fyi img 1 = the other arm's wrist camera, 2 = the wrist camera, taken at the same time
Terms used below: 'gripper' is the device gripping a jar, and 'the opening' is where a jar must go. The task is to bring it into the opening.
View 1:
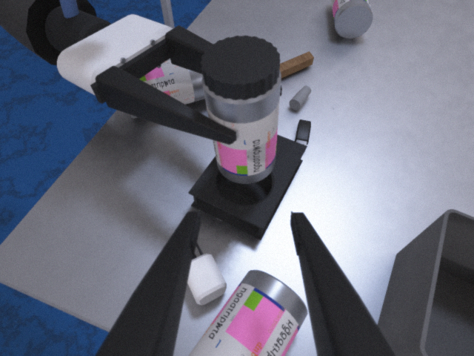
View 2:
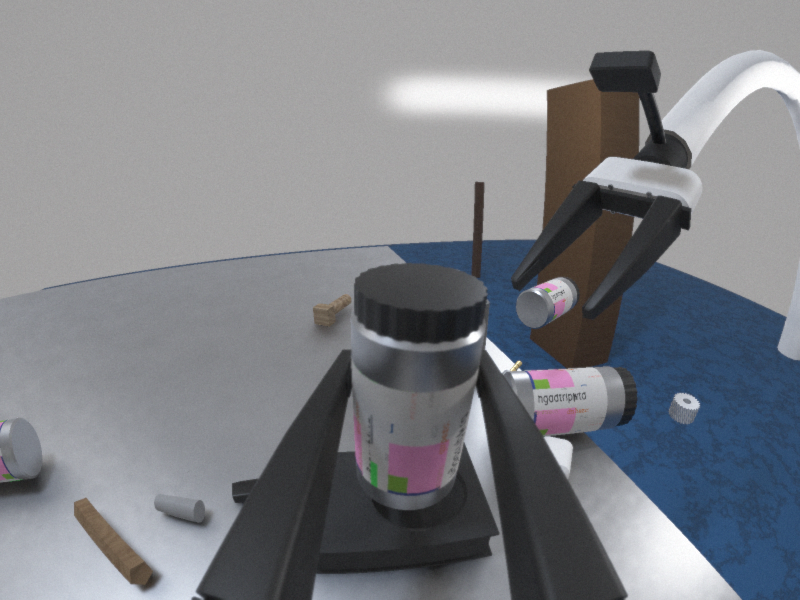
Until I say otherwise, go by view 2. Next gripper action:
Swing the jar's top 3.3° left and 2.8° away from the camera, pivoting on its leading end. Move the jar 6.5 mm right and 3.5 mm away from the camera. Then guide it straight in.
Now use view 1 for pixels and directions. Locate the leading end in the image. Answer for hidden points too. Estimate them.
(246, 160)
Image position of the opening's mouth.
(244, 179)
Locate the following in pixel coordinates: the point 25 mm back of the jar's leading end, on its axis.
(245, 143)
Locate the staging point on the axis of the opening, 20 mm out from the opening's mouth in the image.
(245, 167)
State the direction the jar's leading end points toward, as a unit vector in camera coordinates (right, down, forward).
[0.06, 0.56, 0.83]
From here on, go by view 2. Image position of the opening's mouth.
(417, 490)
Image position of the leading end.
(406, 472)
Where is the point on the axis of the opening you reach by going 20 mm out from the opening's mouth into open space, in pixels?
(418, 467)
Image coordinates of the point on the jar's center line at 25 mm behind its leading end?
(408, 440)
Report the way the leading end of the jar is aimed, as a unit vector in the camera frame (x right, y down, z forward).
[-0.05, 0.91, 0.42]
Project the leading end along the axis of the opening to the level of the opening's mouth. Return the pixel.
(406, 494)
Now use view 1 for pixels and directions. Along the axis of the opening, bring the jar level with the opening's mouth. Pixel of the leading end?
(245, 173)
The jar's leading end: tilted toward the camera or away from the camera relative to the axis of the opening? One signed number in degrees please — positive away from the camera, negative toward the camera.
1.2
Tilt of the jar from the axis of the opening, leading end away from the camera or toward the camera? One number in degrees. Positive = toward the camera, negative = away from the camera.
-1.2
